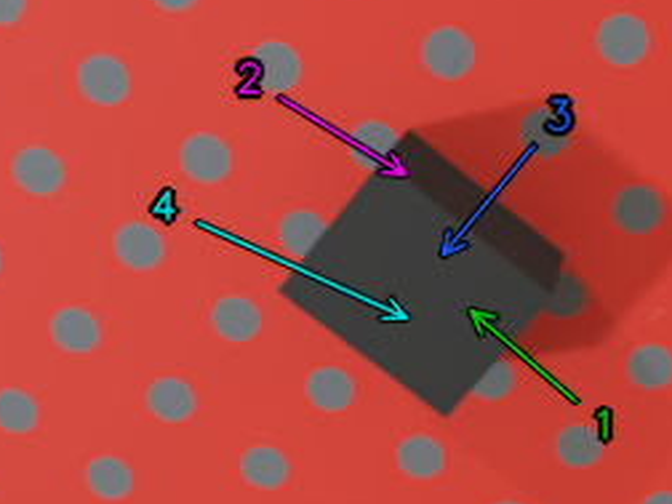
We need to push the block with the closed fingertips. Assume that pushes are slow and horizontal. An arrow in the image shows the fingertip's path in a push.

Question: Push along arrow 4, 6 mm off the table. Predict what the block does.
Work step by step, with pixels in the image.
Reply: The push goes from (197, 222) to (405, 317).
In the image, it goes mostly right.
The center of mass is at (426, 271). Projected to the push's height, it's at (434, 258).
The push's line passes below the center of mass.
Pushing right, below the center of mass, turns it counterclockwise.
Answer: It slides, and turns counterclockwise by about 40° (seen from above).
